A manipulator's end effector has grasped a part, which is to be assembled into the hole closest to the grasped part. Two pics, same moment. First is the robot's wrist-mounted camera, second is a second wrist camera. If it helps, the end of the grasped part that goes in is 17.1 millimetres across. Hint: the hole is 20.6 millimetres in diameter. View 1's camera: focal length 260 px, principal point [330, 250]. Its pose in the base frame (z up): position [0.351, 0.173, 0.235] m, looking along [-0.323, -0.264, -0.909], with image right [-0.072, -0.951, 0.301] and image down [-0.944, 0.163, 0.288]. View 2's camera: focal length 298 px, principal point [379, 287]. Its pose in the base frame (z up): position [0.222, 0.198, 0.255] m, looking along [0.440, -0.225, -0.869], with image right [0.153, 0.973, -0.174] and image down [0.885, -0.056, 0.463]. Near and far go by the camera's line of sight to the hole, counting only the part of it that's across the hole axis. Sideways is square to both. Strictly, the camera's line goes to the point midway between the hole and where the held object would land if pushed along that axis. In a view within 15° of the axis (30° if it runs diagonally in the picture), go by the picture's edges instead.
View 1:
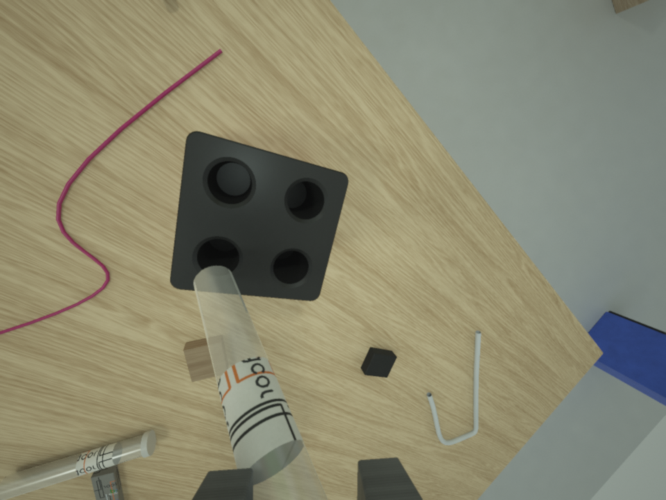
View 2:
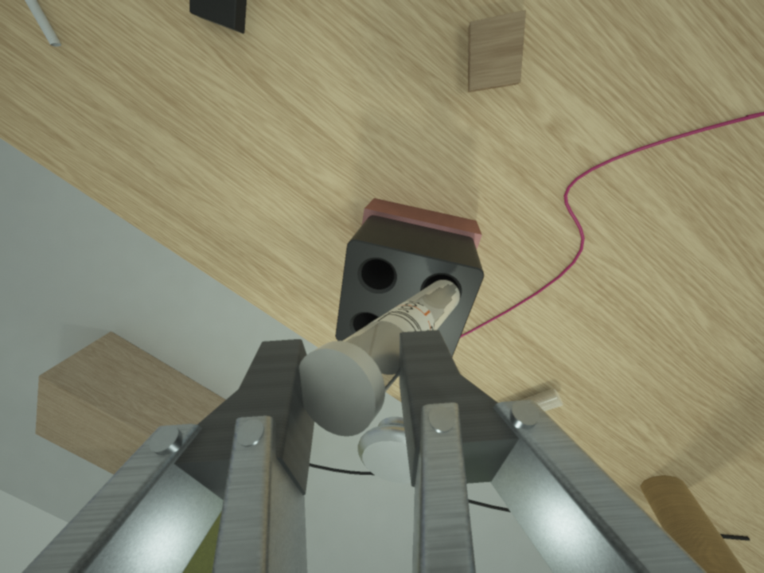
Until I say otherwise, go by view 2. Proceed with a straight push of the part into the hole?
Not yet. Swing the part's rear end 13° to the right and 17° further from the camera, pivoting on its tip. Shift the part 1.7 mm to the left and 5.3 mm further from the camera. Then slide it straight in.
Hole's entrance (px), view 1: [218, 259]
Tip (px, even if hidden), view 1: [213, 279]
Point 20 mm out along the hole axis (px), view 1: [214, 273]
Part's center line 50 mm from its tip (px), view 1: [242, 367]
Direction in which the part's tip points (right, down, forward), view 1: [-0.51, -0.52, 0.69]
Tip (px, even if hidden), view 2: [443, 295]
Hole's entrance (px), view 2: [440, 291]
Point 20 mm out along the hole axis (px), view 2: [441, 309]
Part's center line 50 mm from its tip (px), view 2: [415, 320]
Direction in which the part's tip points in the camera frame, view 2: [0.42, -0.18, 0.89]
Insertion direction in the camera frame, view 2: [0.17, -0.46, 0.87]
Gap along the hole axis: 14.3 mm
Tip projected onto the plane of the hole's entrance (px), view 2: [443, 283]
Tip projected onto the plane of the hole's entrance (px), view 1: [216, 268]
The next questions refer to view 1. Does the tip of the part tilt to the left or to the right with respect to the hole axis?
Left
